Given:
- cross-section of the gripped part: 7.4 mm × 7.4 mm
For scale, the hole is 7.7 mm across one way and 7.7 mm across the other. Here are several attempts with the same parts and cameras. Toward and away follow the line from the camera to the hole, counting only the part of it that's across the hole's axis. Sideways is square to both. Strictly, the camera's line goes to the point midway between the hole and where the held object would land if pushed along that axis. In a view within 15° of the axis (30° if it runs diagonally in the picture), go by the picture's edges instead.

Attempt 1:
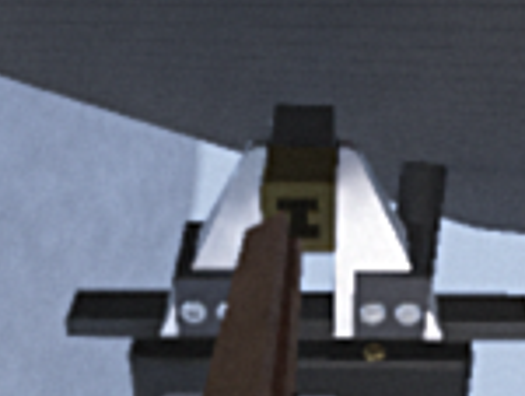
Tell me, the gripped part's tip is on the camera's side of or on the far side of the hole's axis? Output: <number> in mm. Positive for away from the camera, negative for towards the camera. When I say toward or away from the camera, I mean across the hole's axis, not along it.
-1
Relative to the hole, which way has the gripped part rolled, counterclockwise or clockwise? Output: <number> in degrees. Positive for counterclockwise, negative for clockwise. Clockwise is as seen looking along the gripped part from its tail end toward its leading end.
28
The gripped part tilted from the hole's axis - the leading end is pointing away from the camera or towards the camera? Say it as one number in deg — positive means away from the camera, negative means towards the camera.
4
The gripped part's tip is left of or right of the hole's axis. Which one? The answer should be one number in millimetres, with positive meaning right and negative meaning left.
-4

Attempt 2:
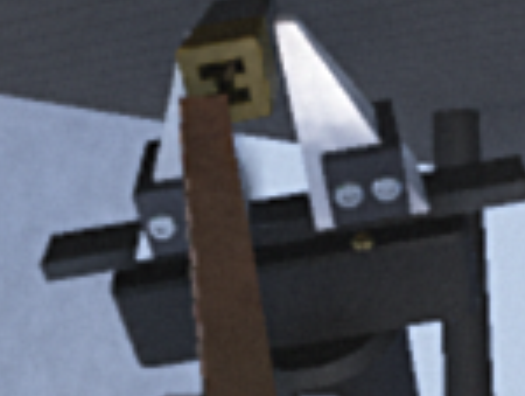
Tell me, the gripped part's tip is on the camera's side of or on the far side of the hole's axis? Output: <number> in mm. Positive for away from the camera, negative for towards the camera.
3
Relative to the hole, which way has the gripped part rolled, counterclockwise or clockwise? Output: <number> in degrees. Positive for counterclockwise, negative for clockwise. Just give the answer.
-14
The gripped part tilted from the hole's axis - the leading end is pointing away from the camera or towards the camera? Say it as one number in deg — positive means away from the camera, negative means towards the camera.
-15
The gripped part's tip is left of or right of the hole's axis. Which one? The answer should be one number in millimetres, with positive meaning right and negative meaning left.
-1

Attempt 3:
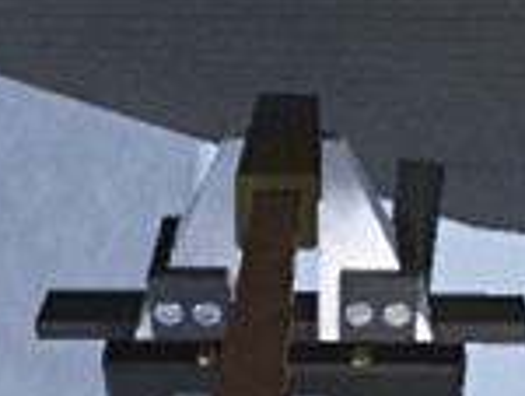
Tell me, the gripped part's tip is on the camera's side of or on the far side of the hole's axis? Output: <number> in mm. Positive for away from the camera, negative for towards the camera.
0
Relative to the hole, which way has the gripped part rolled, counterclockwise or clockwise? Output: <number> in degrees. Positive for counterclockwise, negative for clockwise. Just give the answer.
0
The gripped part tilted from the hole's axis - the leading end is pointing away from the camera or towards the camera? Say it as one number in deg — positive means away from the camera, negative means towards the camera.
0
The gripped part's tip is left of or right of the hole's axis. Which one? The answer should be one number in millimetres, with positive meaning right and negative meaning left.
0

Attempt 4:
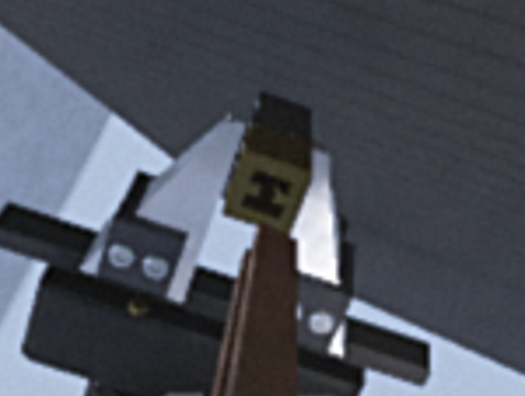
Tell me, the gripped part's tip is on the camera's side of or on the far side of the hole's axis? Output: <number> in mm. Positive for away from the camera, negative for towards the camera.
3
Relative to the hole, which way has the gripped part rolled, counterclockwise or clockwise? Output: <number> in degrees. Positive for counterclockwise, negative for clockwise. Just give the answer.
-7
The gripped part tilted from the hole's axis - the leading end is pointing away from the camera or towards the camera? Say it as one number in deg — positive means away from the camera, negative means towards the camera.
4
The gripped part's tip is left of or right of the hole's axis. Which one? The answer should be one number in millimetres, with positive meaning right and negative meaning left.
2
